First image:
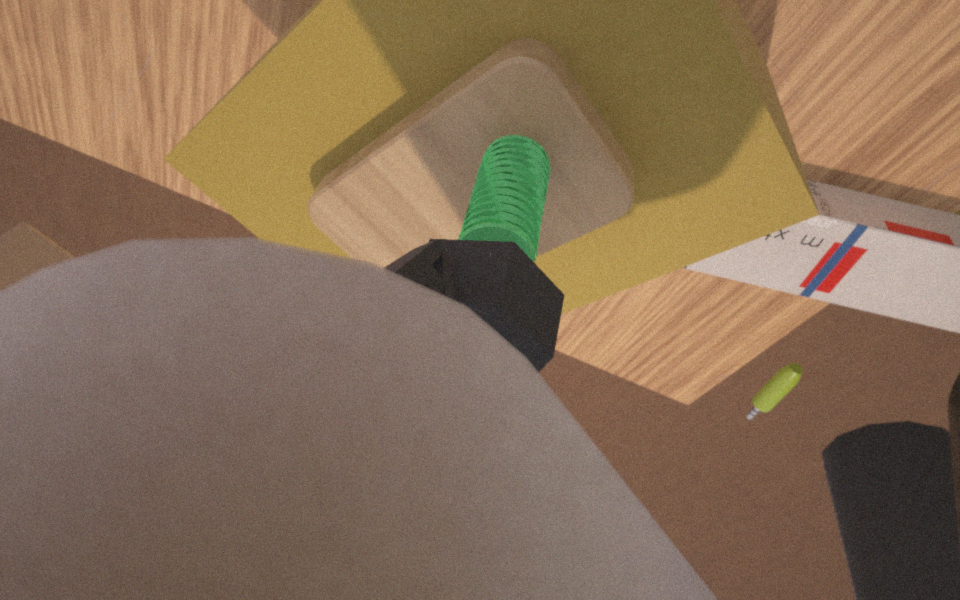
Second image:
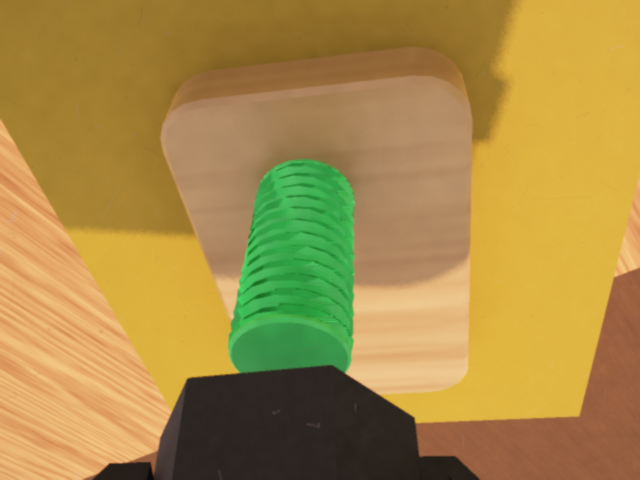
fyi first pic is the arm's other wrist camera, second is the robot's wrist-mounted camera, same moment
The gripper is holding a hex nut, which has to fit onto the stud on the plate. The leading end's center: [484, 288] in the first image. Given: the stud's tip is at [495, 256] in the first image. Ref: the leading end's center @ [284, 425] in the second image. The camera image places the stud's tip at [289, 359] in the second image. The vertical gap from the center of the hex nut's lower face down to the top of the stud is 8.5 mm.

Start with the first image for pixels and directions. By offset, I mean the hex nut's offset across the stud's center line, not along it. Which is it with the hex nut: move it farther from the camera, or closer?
Move it closer to the camera, 0.6 mm.

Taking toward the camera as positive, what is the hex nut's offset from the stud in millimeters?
-0.6 mm

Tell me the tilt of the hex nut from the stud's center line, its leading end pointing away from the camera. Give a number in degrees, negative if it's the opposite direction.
-6

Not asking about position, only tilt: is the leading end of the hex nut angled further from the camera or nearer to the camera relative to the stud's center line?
nearer

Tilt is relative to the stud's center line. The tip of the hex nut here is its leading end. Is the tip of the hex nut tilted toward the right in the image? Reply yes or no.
yes

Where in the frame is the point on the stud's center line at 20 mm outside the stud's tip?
[477, 334]

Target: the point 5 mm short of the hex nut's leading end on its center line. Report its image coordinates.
[478, 309]

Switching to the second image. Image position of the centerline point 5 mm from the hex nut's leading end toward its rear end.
[283, 468]

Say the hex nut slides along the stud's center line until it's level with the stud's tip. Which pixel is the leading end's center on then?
[290, 363]

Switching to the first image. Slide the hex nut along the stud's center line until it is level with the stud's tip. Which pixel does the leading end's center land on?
[491, 257]
